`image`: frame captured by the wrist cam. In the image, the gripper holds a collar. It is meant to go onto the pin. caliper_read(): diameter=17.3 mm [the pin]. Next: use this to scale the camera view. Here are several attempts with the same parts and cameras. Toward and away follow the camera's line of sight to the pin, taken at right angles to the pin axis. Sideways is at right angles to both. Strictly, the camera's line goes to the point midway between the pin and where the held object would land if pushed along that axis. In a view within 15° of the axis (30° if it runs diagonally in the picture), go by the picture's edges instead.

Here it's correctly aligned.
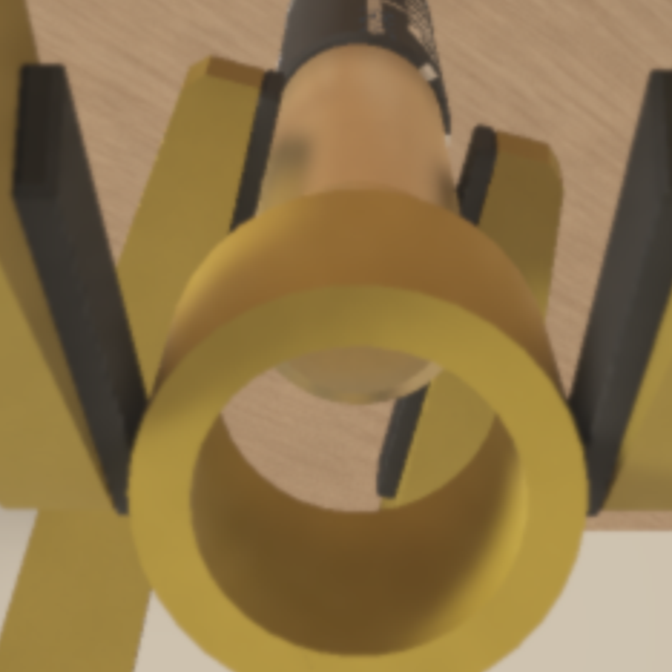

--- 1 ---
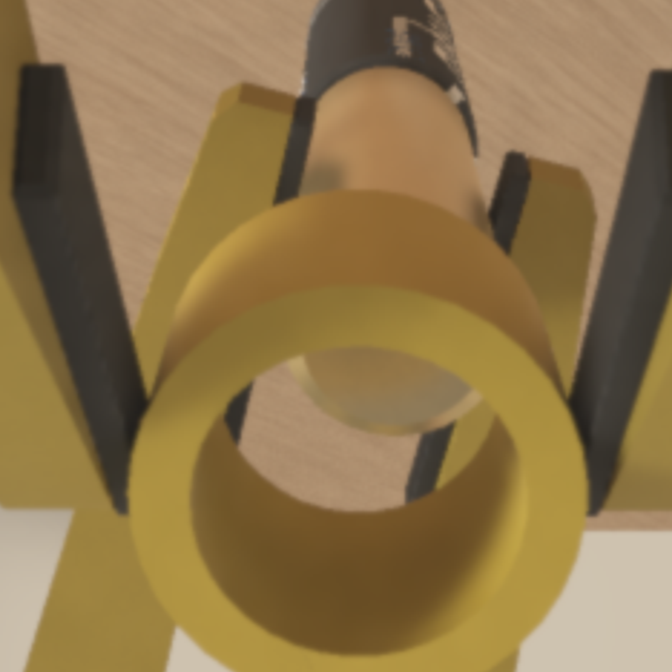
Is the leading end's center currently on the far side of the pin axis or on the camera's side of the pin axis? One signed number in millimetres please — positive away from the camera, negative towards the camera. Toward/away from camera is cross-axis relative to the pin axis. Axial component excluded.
-2.0

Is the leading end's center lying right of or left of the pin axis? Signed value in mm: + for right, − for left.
-2.7

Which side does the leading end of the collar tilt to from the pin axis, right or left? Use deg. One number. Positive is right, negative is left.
0
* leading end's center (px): (358, 380)
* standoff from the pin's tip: 15.7 mm

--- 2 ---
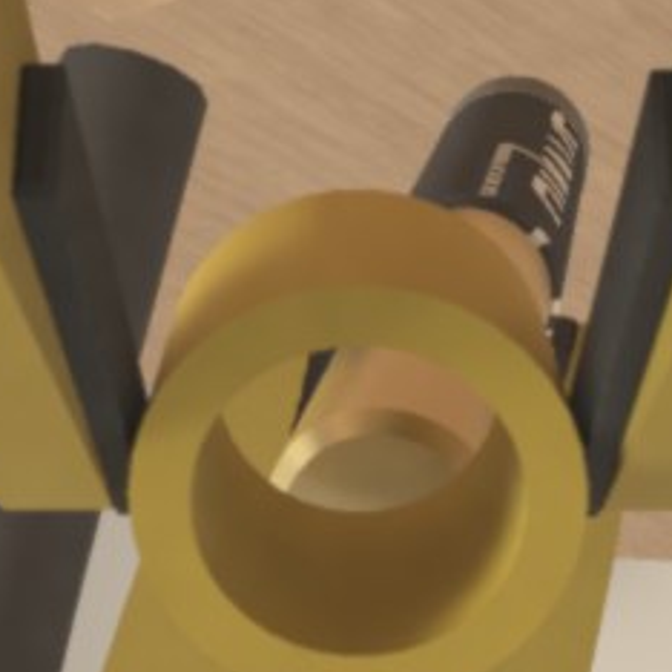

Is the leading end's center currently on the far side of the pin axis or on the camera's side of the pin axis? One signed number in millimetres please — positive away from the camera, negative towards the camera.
-11.5

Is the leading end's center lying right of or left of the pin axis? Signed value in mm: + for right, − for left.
-5.2

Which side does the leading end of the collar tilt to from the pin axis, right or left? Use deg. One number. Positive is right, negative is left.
-8
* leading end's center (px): (358, 380)
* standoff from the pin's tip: 4.4 mm

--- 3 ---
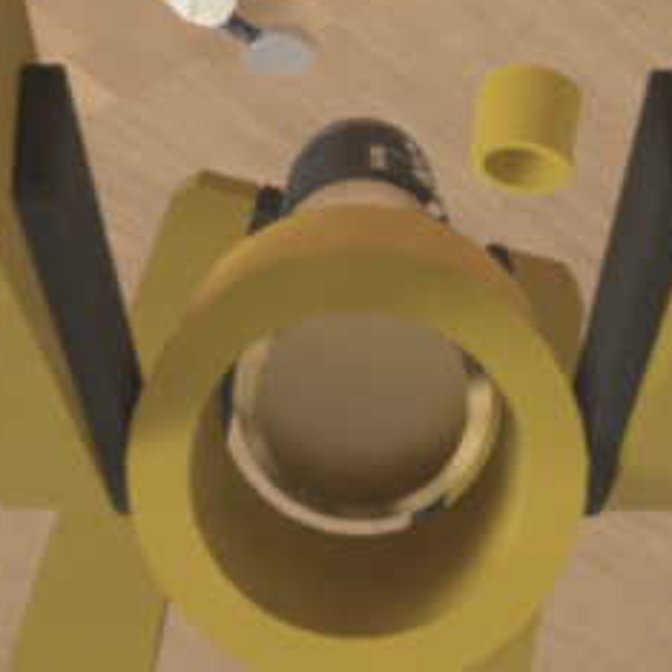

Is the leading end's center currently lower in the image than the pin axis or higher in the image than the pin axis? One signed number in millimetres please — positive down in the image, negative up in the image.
-0.4

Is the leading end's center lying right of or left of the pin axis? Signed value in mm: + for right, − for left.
-0.2

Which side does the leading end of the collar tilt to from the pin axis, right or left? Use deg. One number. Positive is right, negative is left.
0
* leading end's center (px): (360, 398)

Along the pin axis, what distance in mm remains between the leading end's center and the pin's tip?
Can't tell exactly when looking along the axis: probably 0 to 10 mm. A side view would help.

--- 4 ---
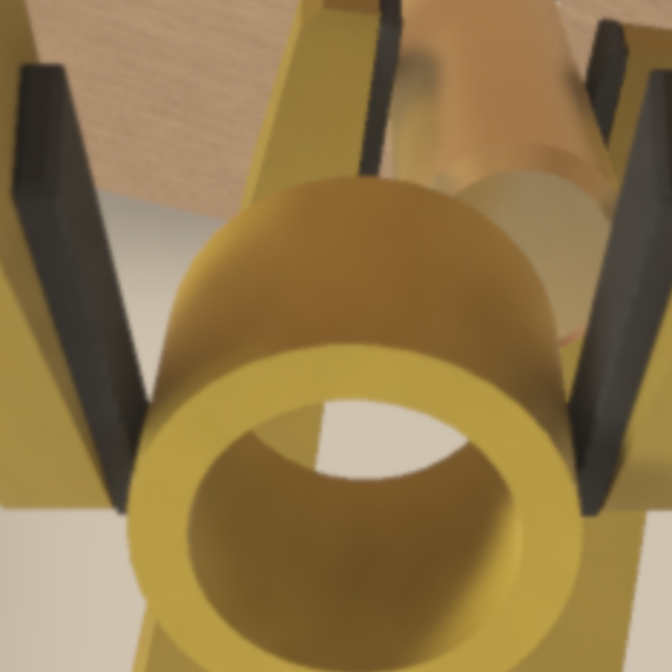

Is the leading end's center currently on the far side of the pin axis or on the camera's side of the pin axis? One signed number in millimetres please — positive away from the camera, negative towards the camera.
-3.1

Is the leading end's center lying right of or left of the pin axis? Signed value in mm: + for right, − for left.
-11.4

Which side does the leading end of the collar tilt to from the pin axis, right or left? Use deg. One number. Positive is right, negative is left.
3
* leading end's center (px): (363, 358)
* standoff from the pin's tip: 17.5 mm

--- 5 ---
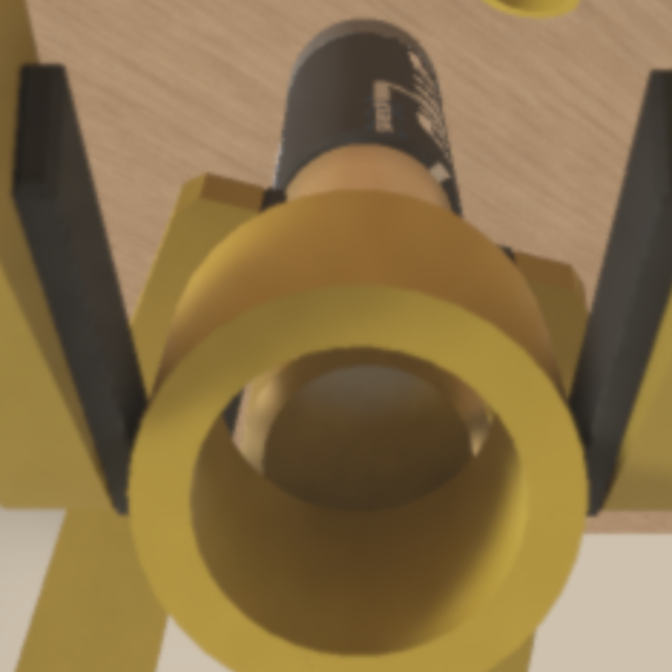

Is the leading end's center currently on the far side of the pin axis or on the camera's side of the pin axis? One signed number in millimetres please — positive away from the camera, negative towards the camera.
-6.2

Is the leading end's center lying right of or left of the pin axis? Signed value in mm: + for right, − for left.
-0.6

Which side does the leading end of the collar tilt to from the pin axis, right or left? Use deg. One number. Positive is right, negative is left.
0
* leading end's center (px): (358, 380)
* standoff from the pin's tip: 0.1 mm

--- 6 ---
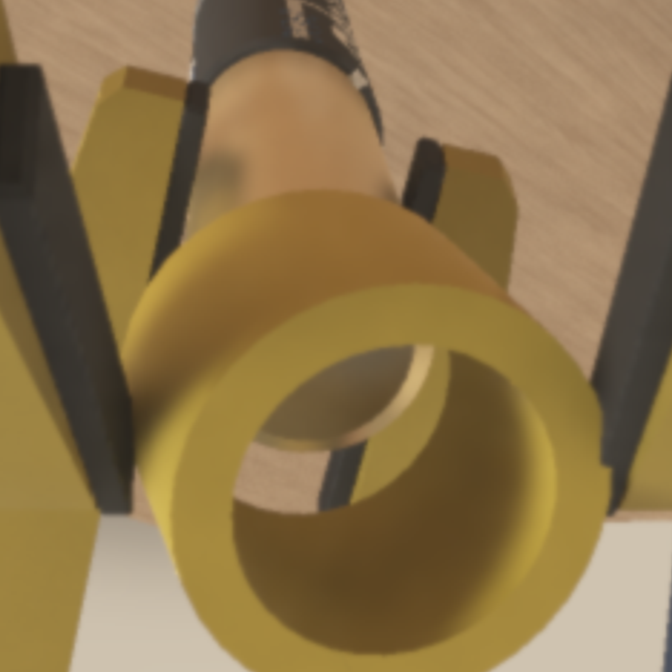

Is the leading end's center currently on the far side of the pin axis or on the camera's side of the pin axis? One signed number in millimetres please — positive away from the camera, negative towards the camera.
1.8

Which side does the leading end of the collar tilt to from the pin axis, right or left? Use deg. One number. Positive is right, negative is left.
-11
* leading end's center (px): (312, 381)
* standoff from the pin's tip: 3.1 mm
